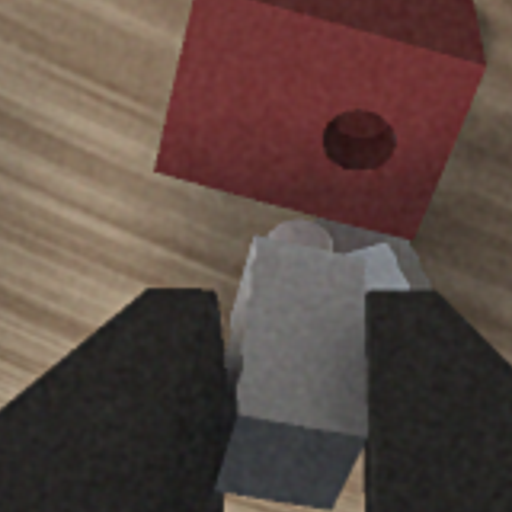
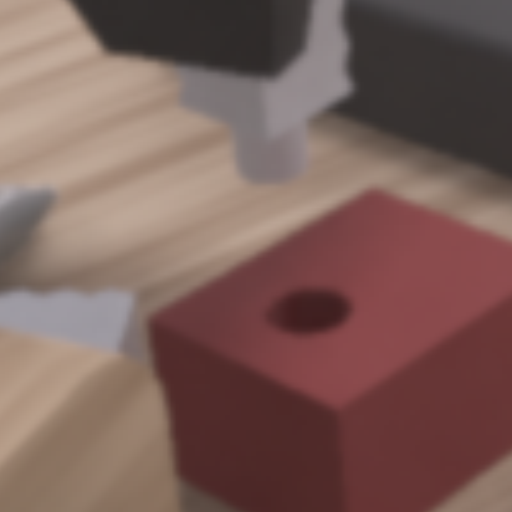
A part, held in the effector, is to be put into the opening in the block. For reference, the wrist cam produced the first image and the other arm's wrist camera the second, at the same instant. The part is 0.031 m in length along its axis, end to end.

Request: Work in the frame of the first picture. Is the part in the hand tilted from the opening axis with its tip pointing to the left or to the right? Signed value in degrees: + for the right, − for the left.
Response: -3.0
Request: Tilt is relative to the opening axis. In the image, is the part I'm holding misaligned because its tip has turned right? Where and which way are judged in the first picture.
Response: No
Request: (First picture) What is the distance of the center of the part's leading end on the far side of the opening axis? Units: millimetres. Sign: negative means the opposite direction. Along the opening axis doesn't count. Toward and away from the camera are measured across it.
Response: 6.8
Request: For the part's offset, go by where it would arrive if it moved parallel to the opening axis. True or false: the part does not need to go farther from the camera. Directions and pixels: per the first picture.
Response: True
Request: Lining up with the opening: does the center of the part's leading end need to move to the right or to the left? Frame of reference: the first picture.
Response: right
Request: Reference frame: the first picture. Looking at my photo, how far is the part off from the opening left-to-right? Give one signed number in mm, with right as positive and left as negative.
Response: -5.6 mm
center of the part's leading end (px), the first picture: (299, 244)
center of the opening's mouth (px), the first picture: (359, 142)
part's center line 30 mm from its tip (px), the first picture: (288, 457)
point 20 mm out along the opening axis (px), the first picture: (352, 248)
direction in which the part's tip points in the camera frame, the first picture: [0.01, -0.44, 0.90]
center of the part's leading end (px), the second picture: (273, 166)
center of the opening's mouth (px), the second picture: (308, 310)
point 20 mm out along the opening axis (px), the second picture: (294, 130)
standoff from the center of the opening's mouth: 11.8 mm
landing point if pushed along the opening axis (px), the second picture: (281, 268)
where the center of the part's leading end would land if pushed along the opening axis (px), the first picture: (307, 184)
